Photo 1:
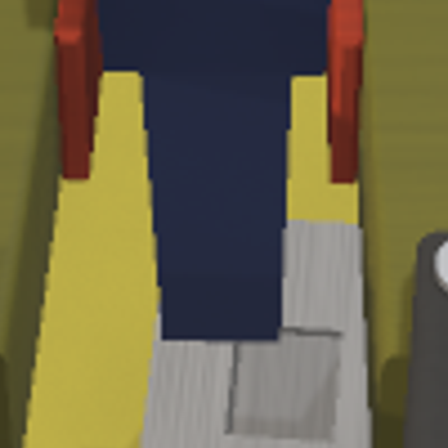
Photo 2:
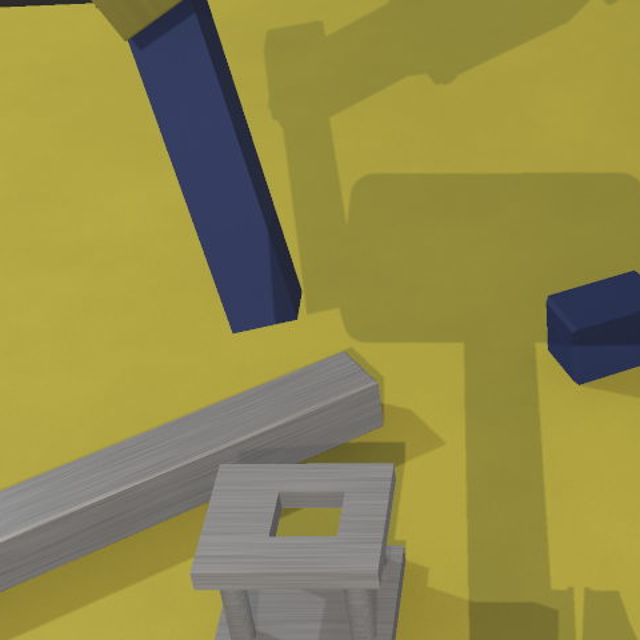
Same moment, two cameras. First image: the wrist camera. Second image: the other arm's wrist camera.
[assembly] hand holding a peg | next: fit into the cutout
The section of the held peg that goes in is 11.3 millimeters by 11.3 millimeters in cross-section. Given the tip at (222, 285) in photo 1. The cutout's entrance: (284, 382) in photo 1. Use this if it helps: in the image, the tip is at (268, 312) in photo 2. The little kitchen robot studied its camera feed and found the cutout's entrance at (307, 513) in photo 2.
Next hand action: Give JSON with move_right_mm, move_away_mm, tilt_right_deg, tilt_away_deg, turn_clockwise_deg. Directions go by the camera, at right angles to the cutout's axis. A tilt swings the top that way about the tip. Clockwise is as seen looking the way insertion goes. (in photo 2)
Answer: {"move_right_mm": 0.8, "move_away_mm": -0.5, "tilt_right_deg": 8, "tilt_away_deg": -10, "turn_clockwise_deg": 6}
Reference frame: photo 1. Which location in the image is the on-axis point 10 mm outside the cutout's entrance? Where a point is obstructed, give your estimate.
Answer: (272, 366)
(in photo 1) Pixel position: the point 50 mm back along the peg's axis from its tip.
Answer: (218, 28)
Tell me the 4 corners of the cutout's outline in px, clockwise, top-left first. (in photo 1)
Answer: (236, 323), (342, 330), (333, 442), (224, 434)
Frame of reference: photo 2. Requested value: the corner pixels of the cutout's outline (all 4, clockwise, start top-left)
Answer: (278, 491), (345, 491), (336, 536), (268, 536)
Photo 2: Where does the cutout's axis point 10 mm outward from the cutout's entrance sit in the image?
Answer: (300, 473)
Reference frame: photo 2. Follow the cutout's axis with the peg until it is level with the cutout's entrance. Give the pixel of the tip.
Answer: (303, 512)
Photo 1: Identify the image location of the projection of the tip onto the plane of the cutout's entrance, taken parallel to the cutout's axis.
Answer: (287, 375)
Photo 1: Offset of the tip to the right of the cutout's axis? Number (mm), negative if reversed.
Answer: 0.4
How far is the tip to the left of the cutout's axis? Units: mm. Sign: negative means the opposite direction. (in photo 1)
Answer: -0.4
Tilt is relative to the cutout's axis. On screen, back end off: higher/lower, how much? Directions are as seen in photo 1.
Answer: Higher, 10°
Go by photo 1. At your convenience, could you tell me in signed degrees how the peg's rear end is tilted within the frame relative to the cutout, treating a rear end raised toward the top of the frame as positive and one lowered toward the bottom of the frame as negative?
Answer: +10°
